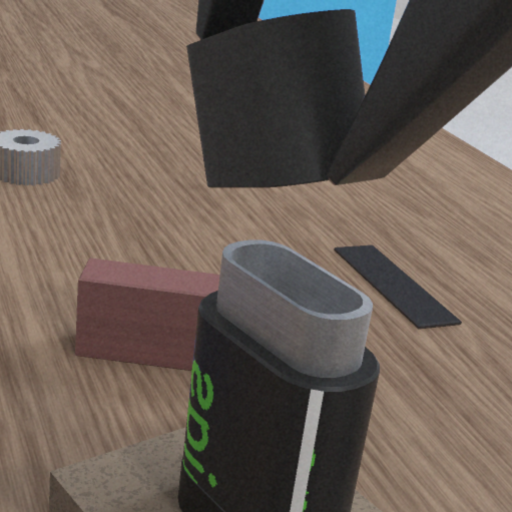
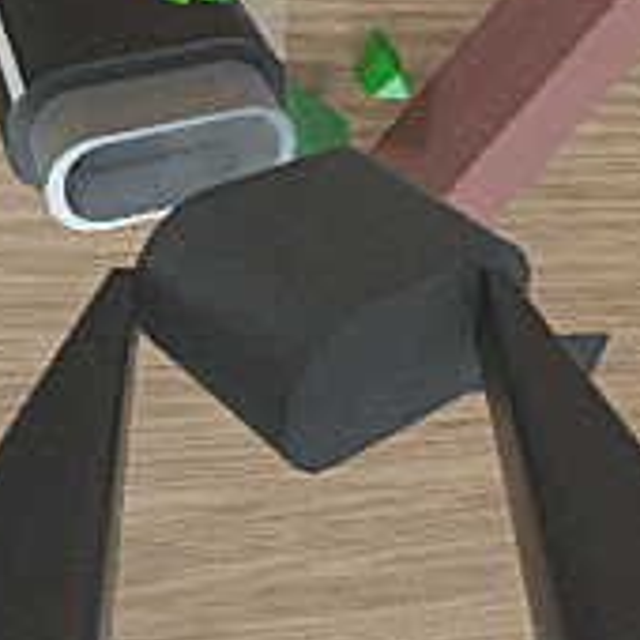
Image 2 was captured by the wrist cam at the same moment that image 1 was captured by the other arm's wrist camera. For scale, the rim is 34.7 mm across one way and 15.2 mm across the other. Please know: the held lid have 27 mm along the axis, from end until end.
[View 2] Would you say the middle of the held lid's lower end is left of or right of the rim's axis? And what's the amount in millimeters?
5.6 mm right
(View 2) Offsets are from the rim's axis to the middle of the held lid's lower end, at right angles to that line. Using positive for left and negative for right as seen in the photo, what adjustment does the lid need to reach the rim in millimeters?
+5.6 mm
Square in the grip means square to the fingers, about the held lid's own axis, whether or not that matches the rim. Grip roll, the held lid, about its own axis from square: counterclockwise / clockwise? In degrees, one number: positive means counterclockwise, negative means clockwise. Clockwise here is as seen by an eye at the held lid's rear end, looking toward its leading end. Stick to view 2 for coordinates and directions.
-10
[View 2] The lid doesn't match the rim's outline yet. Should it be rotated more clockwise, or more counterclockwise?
It should be rotated more counterclockwise.
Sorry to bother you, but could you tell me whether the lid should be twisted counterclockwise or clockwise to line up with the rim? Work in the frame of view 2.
Counterclockwise
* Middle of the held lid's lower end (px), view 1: [285, 179]
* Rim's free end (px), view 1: [294, 276]
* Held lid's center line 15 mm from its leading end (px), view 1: [274, 96]
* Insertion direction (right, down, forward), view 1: [-0.10, 0.89, 0.45]
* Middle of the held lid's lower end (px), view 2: [258, 238]
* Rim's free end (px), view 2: [174, 168]
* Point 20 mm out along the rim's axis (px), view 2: [220, 265]
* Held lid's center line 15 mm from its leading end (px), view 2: [342, 300]
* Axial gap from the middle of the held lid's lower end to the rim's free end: 17.5 mm
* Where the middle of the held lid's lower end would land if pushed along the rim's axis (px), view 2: [215, 157]
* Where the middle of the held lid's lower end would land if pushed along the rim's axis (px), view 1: [273, 264]
